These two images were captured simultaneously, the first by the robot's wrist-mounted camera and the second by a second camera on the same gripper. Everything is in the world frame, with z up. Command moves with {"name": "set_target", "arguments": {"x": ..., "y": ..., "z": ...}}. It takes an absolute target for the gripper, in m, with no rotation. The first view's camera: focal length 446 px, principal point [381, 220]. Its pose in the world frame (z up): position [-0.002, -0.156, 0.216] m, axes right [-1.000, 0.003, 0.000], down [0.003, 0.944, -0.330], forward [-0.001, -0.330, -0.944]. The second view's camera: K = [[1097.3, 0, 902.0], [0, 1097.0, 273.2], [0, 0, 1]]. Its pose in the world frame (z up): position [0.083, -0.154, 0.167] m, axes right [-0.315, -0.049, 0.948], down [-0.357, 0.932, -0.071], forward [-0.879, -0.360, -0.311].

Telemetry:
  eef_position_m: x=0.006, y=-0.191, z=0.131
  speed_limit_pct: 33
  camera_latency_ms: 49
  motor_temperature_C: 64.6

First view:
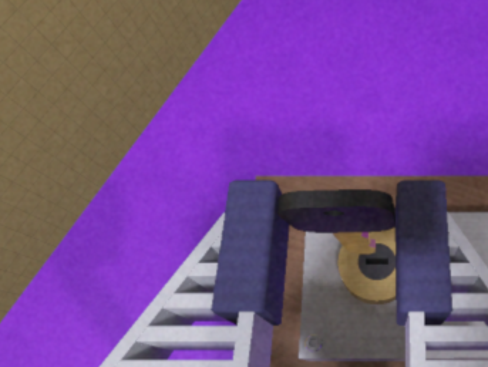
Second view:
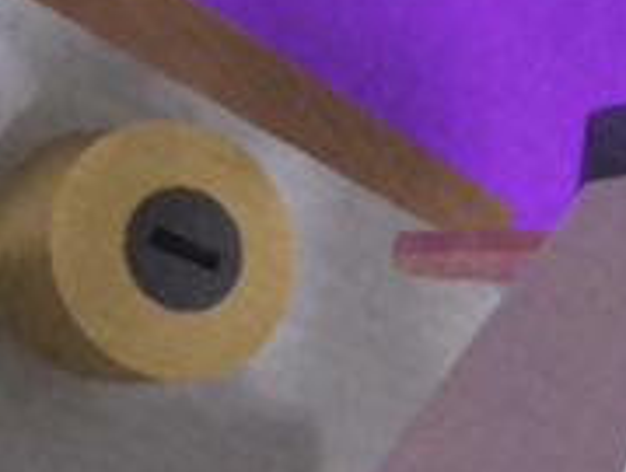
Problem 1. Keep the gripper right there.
{"name": "set_target", "arguments": {"x": 0.006, "y": -0.191, "z": 0.131}}

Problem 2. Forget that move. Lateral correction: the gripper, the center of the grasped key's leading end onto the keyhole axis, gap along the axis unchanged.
{"name": "set_target", "arguments": {"x": 0.003, "y": -0.196, "z": 0.131}}
